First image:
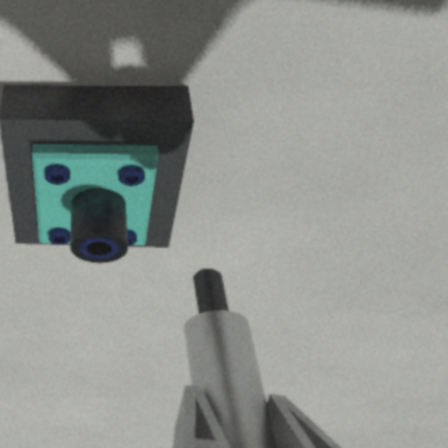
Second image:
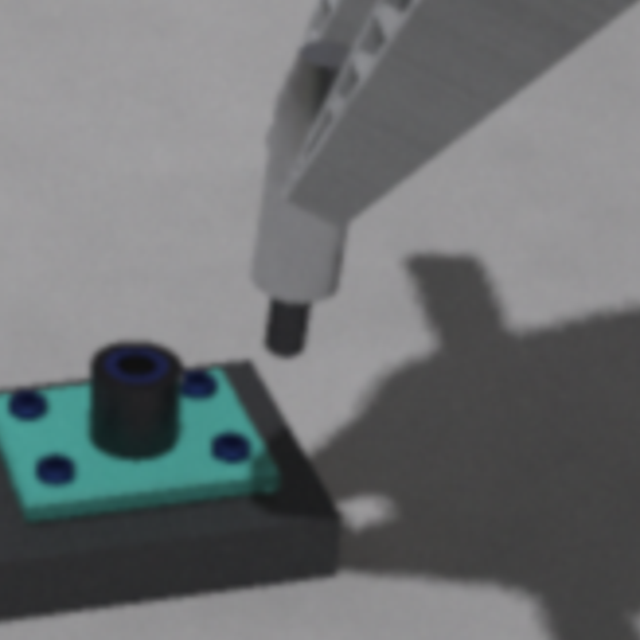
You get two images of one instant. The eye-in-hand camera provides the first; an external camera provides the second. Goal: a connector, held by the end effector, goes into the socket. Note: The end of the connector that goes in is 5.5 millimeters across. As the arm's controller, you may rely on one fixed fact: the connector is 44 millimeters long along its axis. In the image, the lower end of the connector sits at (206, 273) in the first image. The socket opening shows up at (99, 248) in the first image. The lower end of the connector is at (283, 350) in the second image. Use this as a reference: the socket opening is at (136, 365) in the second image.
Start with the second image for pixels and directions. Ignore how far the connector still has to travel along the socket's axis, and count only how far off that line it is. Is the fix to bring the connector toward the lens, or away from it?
Away from the lens, 14.6 mm.

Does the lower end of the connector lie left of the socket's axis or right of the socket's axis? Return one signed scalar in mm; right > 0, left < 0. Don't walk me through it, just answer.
19.8

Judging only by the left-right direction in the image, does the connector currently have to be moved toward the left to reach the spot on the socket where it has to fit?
Yes

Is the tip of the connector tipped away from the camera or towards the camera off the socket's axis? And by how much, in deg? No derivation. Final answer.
0°

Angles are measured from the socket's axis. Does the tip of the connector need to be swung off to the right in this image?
Yes.

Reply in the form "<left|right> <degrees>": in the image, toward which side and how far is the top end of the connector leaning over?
right 3
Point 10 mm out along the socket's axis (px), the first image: (99, 289)
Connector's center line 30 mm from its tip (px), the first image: (236, 438)
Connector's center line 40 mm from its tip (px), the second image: (325, 81)
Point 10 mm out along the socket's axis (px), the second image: (139, 305)
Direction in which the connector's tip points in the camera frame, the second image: [-0.06, 0.84, 0.54]
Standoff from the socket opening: 13.3 mm
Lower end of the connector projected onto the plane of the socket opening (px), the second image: (276, 432)
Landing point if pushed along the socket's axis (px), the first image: (198, 215)
